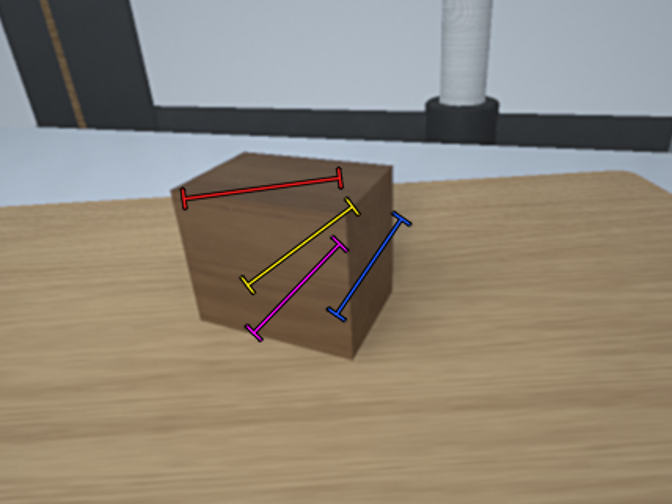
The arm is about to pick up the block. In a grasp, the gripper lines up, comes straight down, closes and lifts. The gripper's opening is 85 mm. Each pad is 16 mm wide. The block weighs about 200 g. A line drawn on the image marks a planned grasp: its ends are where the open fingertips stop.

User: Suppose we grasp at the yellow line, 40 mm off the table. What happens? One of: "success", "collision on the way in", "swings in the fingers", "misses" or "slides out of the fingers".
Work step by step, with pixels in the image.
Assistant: Open fingertips: (247, 285) and (352, 206)
Way in: clear.
The fingers overlap it by 31 mm from their tips.
Width at the pads: 58 mm
Once gripped, the pads press on it about 5° from head-on.
Weight: about 200 g
Center of mass: (293, 245), 9 mm horizontally from the middle of where it's gripped
The pads can hold that.
Answer: success
